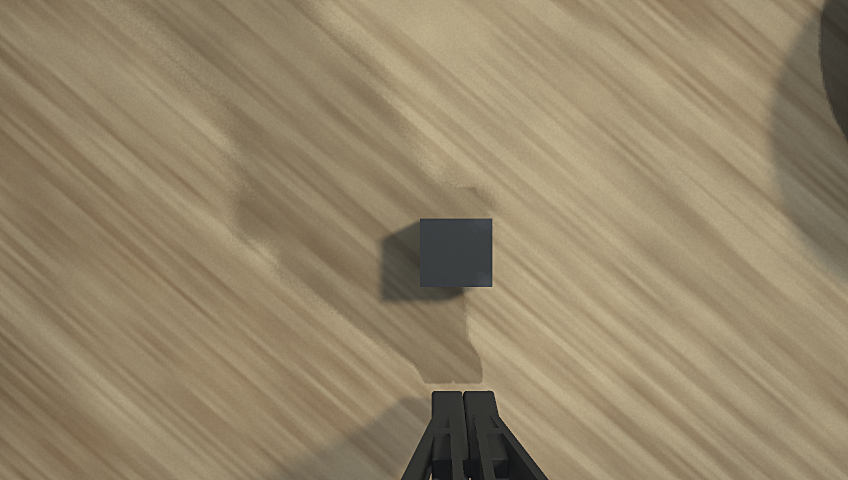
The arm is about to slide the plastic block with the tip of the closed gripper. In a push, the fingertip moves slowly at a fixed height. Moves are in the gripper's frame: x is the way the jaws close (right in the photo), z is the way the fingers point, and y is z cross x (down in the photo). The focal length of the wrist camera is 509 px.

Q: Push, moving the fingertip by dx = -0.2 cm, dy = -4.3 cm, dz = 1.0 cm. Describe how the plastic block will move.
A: It slides along with almost no turn.
